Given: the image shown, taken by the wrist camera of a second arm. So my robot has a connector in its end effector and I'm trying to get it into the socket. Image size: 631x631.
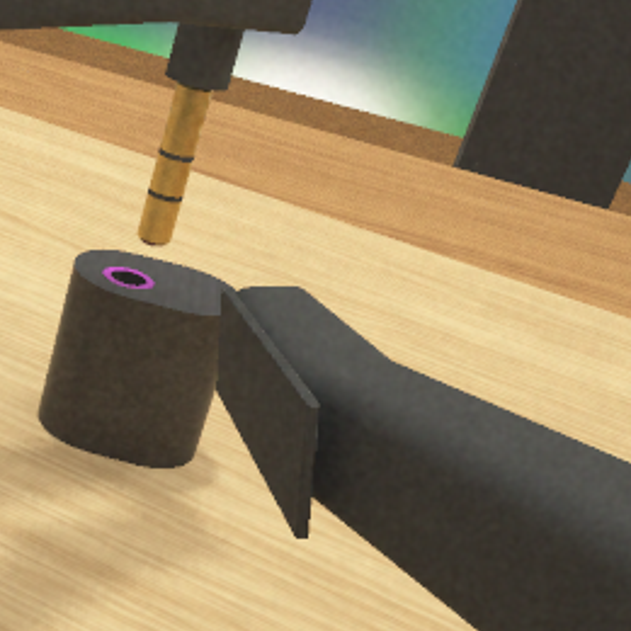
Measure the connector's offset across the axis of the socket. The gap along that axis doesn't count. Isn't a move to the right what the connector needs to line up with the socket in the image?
No
